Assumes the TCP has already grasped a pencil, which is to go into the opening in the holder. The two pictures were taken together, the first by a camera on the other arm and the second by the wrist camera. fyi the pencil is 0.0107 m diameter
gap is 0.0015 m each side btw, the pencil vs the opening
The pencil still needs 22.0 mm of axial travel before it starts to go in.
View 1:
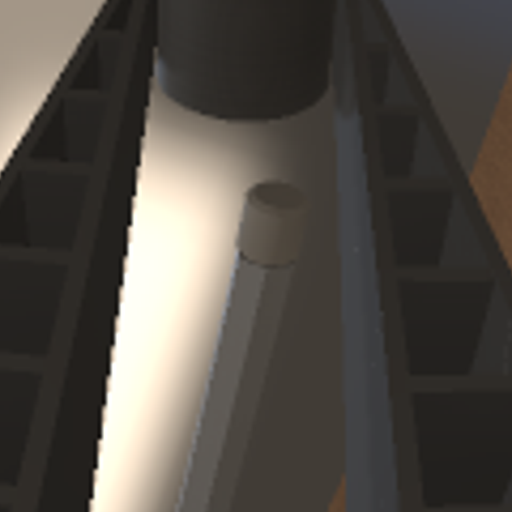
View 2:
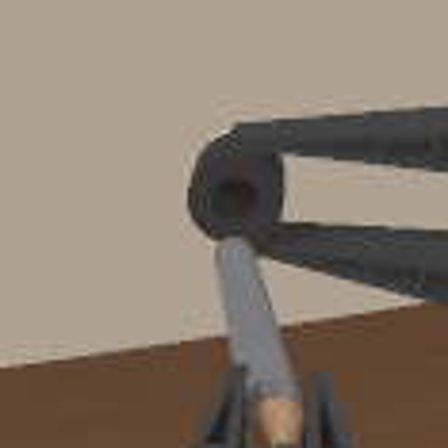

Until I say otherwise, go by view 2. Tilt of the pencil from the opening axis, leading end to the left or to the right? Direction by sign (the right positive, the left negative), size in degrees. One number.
-6
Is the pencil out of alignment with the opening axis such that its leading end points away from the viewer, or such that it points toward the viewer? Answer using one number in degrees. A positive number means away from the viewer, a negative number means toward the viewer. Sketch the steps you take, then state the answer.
If it were straight, the pencil would be seen about 24° from end-on
It's seen about 16° from end-on
Its rear end leans 24 - 16 = 8° toward the viewer, so its leading end points away from the viewer
=> 8
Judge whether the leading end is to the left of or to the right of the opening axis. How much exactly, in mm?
2.3 mm right
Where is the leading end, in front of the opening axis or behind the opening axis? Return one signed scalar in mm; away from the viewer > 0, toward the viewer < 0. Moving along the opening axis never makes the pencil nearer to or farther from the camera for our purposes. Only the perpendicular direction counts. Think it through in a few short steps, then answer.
View 2: leading end at (234, 255), opening at (235, 200)
View 1: leading end at (279, 194), opening at (243, 73)
Let g be the gap along the axis, d the offset away from view 2's camera, and s the offset to the right in view 2
s ≈ 2.3 mm
In view 2 it looks 13.9 mm out along the axis: 0.35 g + 0.94 d - 0.01 s = 13.9
In view 1 it looks 19.6 mm out along the axis: 0.85 g - 0.07 d + 0.52 s = 19.6
Solving: g = 22.2 mm, d = 6.5 mm
=> 6.5
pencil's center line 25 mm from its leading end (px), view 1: (251, 315)
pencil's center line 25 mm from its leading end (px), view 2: (242, 285)
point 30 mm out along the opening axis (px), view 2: (227, 242)
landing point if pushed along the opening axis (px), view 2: (239, 224)
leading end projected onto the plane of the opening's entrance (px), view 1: (287, 80)
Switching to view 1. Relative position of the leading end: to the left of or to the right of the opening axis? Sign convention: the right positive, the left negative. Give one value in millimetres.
6.8
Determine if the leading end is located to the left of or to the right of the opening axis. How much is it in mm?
6.8 mm right
